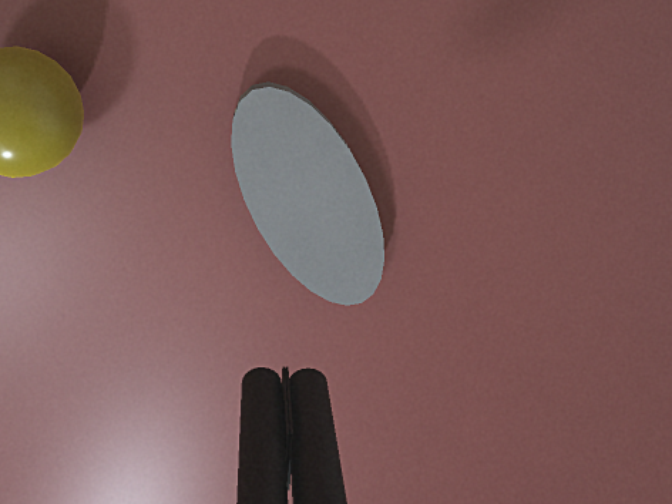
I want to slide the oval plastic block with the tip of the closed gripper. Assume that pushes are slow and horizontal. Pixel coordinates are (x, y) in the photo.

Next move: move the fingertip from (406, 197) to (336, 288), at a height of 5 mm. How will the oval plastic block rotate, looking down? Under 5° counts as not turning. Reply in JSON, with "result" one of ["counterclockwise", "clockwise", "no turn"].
{"result": "clockwise"}
